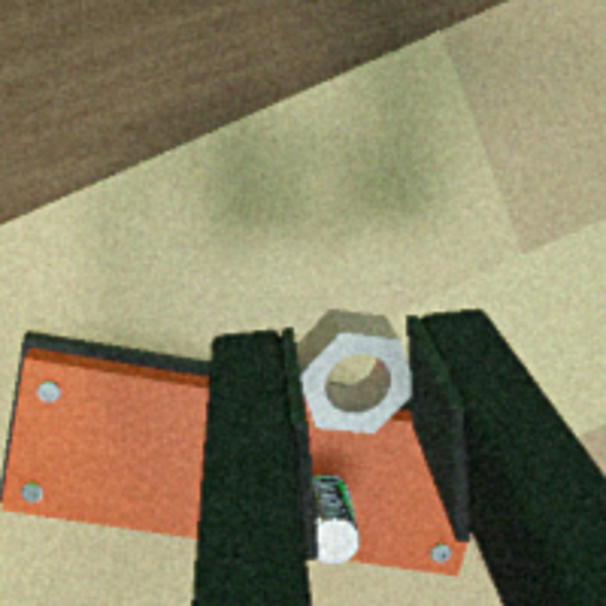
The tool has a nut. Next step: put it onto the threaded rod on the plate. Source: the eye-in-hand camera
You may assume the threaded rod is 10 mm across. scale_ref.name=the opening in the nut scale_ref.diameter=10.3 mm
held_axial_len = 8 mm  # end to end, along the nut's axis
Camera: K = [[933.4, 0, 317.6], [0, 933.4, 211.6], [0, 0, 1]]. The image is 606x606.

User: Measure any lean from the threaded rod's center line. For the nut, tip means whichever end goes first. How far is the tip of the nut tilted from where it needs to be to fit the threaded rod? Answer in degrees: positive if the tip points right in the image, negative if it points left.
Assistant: -5.1°
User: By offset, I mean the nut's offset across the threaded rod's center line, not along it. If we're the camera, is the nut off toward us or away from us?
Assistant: toward us
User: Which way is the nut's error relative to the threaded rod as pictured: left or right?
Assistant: Right
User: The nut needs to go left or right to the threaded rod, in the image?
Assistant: Left
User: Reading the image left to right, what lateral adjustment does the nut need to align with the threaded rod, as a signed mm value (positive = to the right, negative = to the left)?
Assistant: -8.4 mm
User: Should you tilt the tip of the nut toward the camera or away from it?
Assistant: away
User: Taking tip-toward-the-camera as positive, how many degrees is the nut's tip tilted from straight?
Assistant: 6.7 degrees
